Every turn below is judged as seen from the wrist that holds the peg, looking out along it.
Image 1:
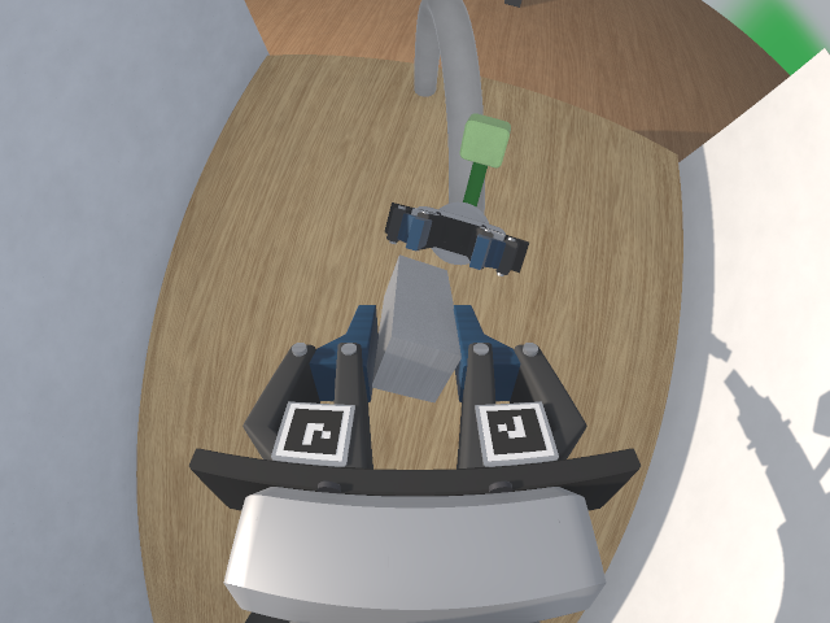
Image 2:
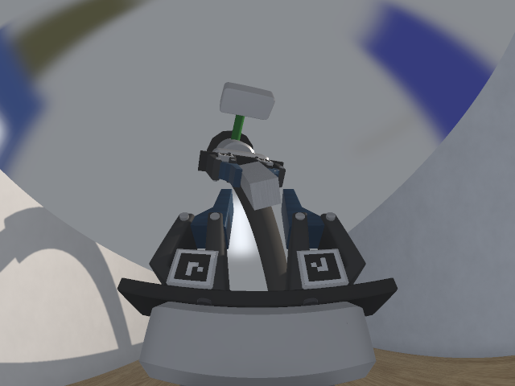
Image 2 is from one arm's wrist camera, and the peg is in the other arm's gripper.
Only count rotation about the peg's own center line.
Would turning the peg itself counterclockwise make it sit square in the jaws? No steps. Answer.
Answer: yes
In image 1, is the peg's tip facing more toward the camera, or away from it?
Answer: away
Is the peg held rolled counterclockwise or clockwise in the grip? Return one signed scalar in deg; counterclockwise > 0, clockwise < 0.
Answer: -19.8
